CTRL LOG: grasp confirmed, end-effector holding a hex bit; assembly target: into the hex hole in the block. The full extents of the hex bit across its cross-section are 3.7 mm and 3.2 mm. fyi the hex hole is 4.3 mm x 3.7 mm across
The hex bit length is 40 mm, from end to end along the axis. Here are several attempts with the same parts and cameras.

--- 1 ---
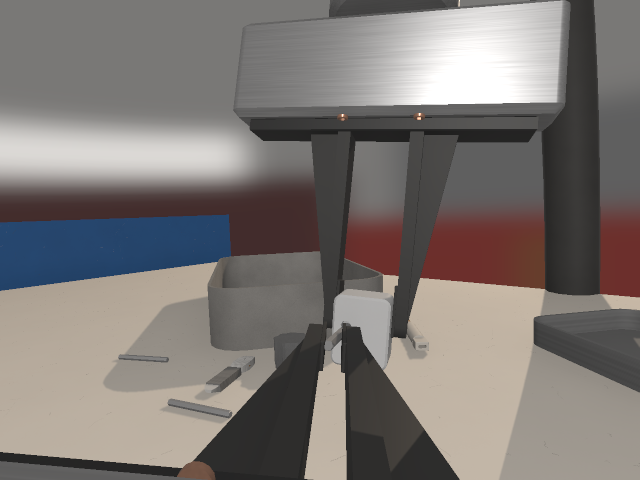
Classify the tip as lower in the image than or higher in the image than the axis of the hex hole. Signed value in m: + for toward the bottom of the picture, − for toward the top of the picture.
0.0001
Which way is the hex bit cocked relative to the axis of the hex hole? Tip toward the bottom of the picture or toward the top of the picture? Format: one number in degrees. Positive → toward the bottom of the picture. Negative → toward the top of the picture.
5.7
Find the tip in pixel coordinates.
[347, 326]

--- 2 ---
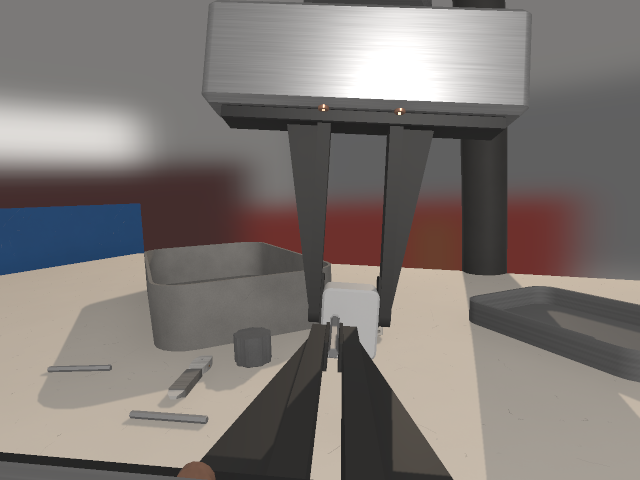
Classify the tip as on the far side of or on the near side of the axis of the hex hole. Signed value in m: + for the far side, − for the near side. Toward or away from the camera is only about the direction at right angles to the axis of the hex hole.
0.0000
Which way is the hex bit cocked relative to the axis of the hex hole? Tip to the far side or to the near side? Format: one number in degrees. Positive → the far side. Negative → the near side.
0.0
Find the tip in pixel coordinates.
[335, 319]
